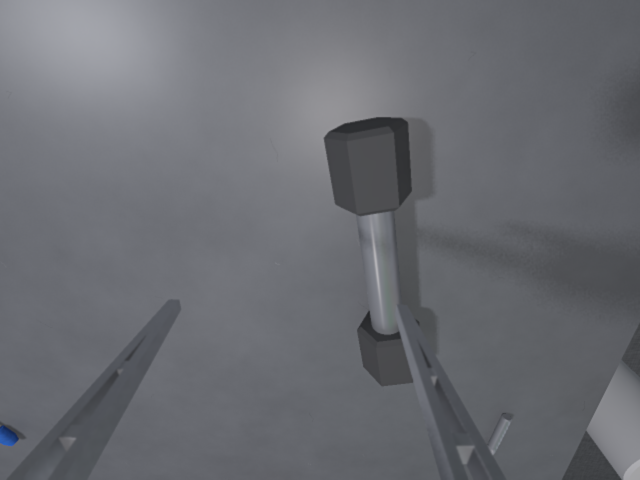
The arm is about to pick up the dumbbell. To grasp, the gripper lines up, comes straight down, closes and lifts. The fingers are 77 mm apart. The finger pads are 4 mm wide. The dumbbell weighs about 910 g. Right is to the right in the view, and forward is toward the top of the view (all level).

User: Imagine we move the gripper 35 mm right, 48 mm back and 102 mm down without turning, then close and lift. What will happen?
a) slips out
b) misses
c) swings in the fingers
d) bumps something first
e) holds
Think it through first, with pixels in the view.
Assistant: Open fingertips: [299, 265] and [409, 267]
Their height above the table: 18 mm
Way in: clear.
The fingers overlap it by 15 mm from their tips.
Width at the pads: 24 mm
Once gripped, the pads press on it about 10° from head-on.
Weight: about 910 g
Center of mass: [381, 268], 2 mm horizontally from the middle of where it's gripped
The pads can hold that.
Answer: e
